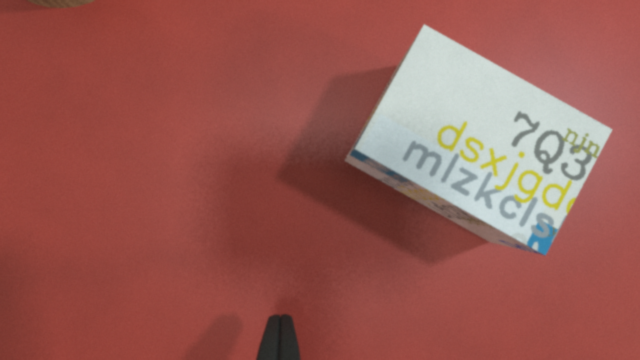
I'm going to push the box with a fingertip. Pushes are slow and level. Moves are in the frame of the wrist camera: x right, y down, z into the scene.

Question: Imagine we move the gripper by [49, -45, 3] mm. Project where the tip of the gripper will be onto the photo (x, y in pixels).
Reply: [442, 169]

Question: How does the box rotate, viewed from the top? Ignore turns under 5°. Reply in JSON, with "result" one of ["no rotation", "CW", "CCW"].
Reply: {"result": "no rotation"}

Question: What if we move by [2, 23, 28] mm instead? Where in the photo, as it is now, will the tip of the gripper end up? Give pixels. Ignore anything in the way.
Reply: [291, 359]
